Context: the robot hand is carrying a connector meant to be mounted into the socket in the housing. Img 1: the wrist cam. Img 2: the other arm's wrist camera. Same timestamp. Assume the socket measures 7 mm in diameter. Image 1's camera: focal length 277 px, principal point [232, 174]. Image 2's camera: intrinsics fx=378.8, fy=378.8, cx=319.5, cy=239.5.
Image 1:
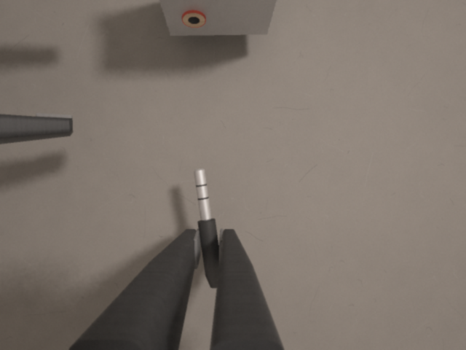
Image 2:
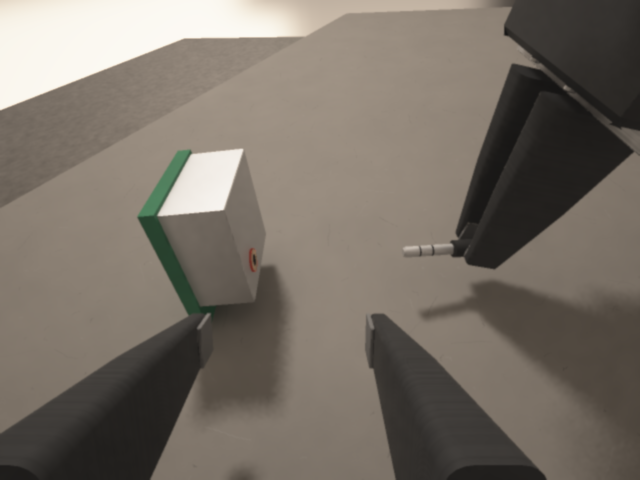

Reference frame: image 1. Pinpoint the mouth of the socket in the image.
[194, 20]

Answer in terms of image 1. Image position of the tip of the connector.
[198, 168]

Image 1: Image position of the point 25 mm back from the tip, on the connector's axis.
[205, 211]

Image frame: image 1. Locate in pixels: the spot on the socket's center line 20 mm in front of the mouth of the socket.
[195, 53]

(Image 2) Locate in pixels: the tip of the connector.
[403, 252]

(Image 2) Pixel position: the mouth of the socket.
[254, 259]

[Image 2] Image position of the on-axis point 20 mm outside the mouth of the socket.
[287, 257]

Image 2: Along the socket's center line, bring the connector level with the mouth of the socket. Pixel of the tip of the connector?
[255, 265]

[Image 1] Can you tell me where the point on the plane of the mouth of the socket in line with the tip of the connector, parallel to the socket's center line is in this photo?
[194, 24]

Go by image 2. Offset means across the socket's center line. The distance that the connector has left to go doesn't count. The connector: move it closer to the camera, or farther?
Closer

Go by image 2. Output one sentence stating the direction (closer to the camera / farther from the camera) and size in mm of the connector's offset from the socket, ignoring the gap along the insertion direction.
The connector is 2.7 mm farther from the camera.

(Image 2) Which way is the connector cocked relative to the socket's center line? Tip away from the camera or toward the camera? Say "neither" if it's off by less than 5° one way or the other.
Toward

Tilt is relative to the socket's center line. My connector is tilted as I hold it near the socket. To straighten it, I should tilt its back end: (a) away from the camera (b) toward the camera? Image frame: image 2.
b

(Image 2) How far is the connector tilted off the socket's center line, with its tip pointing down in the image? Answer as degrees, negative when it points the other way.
-1

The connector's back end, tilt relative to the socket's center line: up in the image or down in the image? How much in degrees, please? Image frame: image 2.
Down, 1°

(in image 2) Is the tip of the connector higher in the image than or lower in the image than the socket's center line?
Lower

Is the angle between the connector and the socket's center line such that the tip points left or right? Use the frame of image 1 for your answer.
Left
